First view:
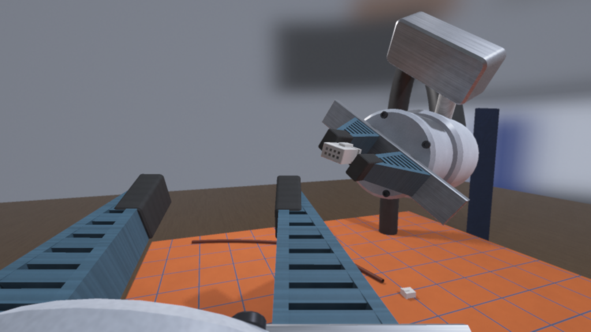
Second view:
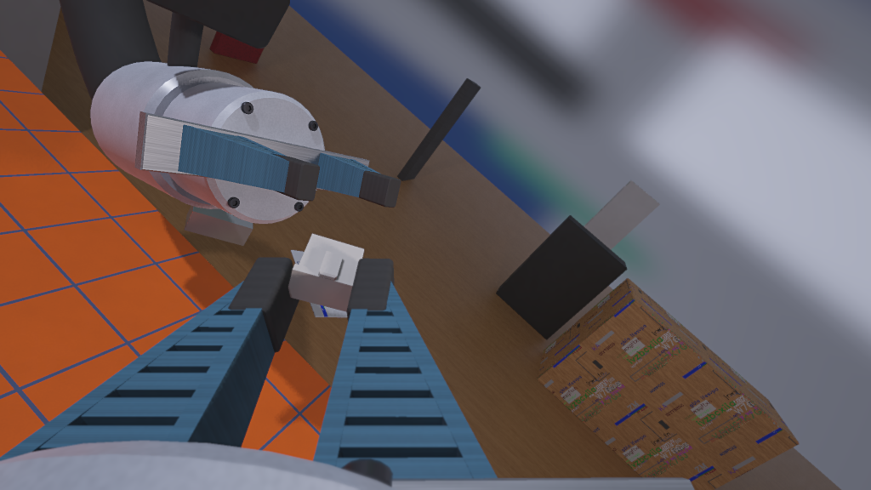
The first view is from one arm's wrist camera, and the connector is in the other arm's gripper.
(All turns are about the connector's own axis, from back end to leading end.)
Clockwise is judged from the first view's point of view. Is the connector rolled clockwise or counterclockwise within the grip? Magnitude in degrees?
20 deg counterclockwise
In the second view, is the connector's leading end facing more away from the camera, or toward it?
Away
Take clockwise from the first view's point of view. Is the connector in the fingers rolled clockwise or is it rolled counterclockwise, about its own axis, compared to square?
Counterclockwise
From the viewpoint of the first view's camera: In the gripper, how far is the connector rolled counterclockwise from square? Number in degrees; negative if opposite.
20
